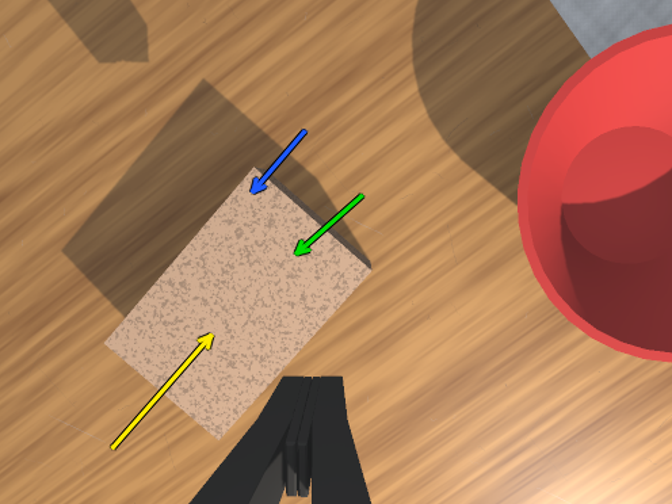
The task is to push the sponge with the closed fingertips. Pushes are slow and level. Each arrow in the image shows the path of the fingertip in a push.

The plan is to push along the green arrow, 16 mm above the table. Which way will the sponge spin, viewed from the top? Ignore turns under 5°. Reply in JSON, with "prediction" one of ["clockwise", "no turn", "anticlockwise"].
{"prediction": "no turn"}
